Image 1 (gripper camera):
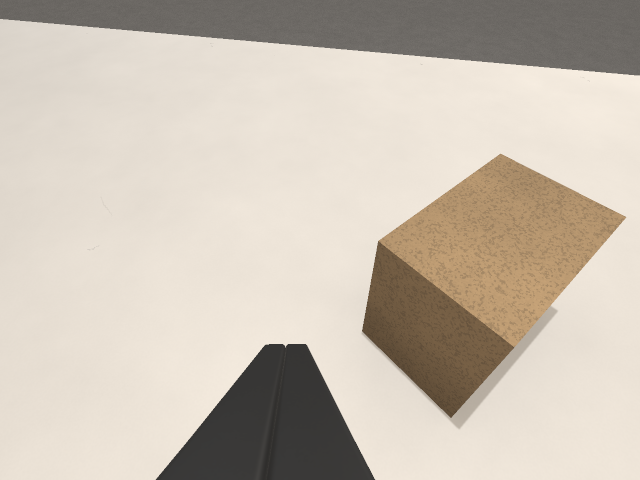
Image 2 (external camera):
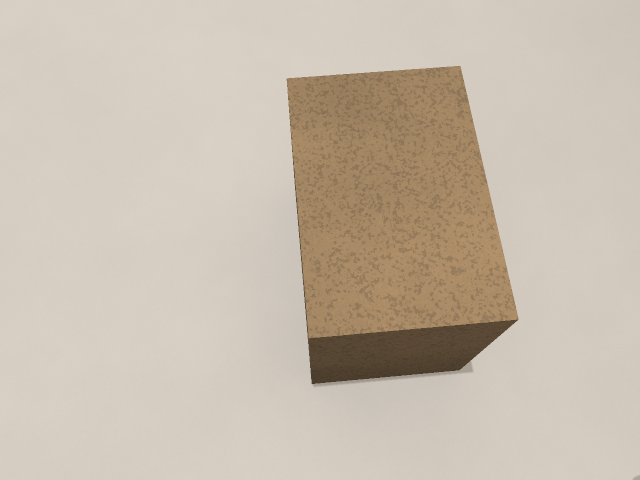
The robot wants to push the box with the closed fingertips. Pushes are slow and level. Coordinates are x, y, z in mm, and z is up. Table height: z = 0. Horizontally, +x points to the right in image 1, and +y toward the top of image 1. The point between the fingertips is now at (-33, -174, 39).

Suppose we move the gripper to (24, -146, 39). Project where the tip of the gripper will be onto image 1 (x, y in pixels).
(447, 285)

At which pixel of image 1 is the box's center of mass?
(476, 281)

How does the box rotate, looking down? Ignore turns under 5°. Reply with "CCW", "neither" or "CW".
neither

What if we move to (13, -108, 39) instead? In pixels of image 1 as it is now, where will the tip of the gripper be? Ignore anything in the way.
(402, 211)

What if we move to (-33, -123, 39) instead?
(293, 237)

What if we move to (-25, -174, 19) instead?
(314, 381)

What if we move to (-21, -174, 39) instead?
(324, 358)

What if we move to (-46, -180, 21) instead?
(251, 398)
